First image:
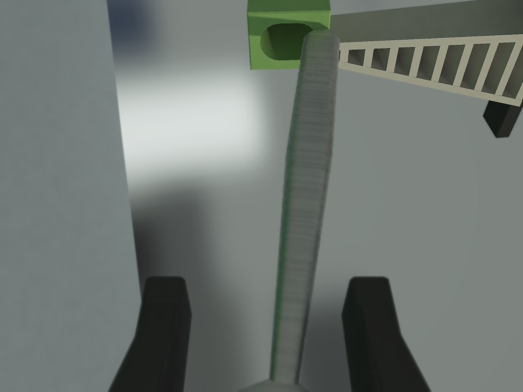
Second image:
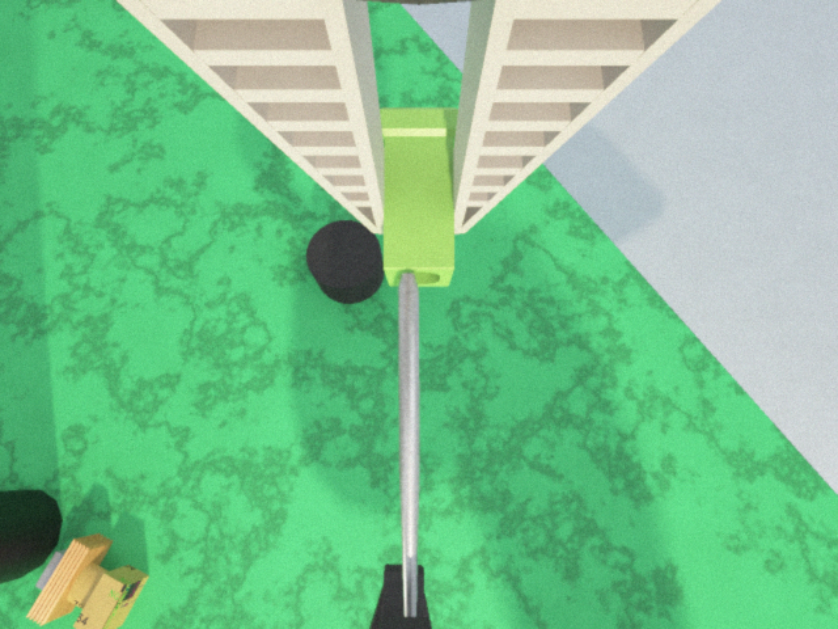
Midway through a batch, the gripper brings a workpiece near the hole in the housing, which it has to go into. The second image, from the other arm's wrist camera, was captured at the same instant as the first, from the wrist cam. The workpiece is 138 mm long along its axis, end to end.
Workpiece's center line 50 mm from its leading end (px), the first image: (308, 160)
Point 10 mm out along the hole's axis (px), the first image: (289, 62)
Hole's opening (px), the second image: (418, 278)
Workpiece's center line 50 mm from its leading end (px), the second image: (409, 468)
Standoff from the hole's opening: 1 mm

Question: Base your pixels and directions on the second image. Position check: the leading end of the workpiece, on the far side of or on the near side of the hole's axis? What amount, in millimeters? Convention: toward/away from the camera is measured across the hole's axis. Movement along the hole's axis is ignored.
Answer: Near side, 9 mm
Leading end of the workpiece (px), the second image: (407, 274)
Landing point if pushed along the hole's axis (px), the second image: (407, 271)
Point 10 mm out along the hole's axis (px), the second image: (418, 314)

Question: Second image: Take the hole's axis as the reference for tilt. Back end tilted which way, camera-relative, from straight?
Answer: Away from the camera.
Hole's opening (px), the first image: (288, 42)
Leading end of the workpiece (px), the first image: (322, 33)
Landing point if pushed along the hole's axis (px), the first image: (322, 32)

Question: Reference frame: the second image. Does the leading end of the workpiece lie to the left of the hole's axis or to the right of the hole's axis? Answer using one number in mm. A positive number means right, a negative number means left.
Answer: -3

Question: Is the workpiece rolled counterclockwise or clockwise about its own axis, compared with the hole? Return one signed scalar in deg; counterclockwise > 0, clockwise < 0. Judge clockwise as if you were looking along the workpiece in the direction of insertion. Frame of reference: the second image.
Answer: -2
